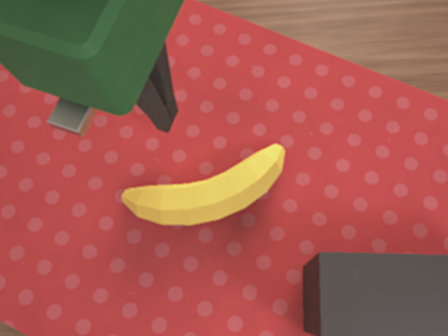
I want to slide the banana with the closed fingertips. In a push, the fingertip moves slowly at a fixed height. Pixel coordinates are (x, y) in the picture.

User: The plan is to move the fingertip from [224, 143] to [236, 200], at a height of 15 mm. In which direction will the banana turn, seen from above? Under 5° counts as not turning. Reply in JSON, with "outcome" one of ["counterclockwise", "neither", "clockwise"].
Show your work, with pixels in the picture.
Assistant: In the picture, it goes mostly down.
The center of mass is at [210, 192].
The push's line passes right of the center of mass.
Pushing down, right of the center of mass, turns it clockwise.
Answer: {"outcome": "clockwise"}
